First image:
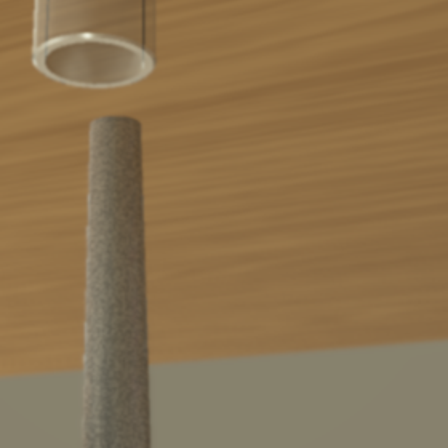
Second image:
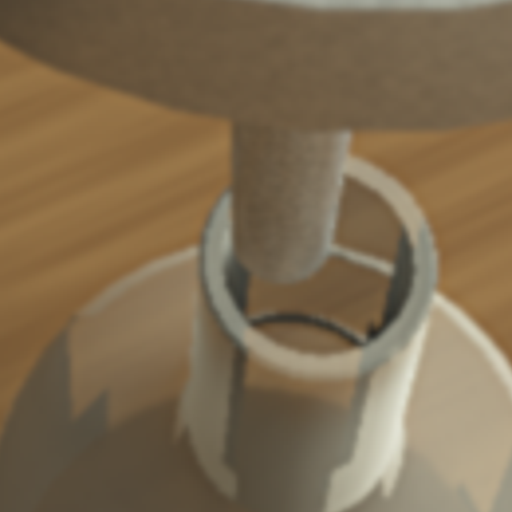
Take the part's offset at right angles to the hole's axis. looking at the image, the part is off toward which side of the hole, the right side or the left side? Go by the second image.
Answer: the left side

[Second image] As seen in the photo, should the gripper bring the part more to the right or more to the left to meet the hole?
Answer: It should bring it more to the right.

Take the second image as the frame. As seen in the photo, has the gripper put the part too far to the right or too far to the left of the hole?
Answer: It has put it too far to the left.

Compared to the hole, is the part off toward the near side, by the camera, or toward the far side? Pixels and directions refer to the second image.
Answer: Toward the near side, 2.6 mm.

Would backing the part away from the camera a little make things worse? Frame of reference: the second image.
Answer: No

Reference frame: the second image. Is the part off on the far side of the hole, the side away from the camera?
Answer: No
